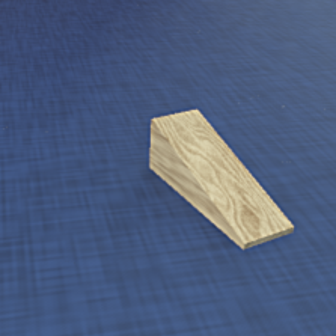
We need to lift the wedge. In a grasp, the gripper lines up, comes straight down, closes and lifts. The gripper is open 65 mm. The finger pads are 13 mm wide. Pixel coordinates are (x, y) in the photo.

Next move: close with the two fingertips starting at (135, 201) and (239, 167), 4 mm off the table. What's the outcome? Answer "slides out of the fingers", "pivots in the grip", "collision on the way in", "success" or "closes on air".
success
